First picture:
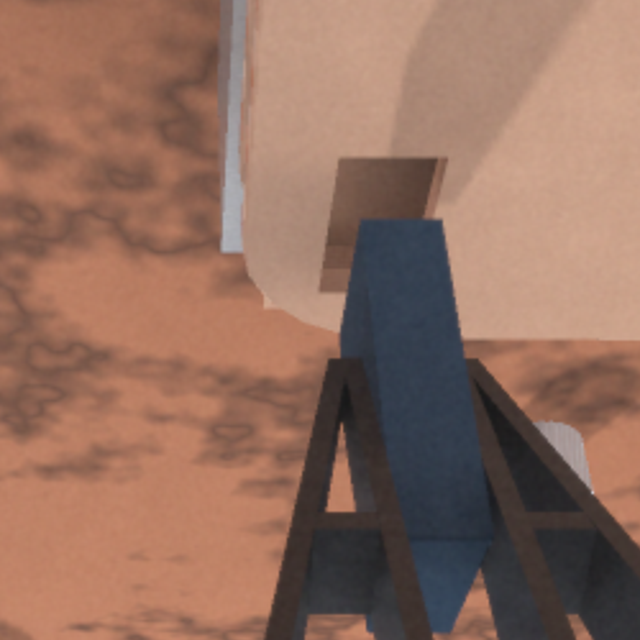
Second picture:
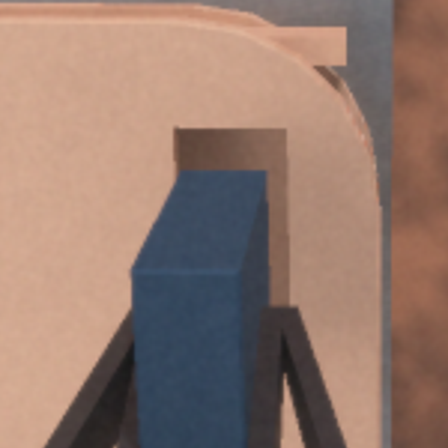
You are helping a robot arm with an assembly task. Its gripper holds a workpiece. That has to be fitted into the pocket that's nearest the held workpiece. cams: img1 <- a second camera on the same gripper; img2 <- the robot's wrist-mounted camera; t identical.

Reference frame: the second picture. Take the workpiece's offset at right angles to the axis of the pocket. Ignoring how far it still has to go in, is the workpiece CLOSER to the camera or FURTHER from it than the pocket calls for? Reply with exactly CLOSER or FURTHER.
FURTHER

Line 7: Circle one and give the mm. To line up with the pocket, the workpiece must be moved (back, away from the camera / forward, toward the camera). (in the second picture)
Forward, toward the camera, 1.1 mm
